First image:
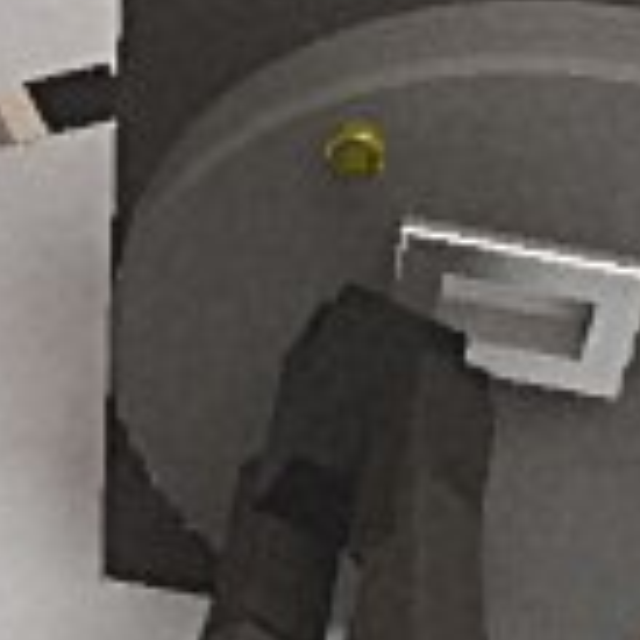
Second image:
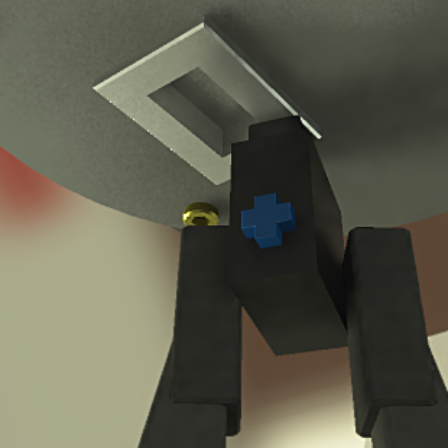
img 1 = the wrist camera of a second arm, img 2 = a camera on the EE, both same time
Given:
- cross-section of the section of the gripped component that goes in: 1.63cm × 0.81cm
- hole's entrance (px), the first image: (513, 318)
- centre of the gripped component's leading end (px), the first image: (393, 326)
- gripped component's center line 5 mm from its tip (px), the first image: (388, 358)
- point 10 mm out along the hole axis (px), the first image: (504, 381)
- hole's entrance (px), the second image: (211, 115)
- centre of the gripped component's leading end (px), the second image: (288, 150)
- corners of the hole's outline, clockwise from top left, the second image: (146, 95), (198, 66), (271, 134), (222, 157)
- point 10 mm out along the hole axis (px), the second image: (208, 166)
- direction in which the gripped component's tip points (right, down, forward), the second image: [0.01, -0.75, 0.66]
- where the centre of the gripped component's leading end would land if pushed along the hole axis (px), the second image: (288, 149)
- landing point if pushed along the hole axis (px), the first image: (393, 325)
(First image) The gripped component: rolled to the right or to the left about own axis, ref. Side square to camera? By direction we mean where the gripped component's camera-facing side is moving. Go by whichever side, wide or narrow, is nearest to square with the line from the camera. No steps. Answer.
right
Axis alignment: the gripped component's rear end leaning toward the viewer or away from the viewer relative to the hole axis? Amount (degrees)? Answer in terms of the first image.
0.0°
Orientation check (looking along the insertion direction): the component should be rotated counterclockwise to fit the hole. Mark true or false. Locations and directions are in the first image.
True
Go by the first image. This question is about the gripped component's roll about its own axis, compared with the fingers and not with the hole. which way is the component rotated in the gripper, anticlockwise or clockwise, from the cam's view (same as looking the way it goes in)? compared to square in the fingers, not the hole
anticlockwise
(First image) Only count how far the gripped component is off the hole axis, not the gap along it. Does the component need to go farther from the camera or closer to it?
Closer to the camera, by 4.3 mm.
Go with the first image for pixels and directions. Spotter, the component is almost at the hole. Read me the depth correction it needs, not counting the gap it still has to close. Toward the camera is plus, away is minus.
+4.3 mm
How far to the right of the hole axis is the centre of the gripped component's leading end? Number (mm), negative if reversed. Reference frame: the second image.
+12.1
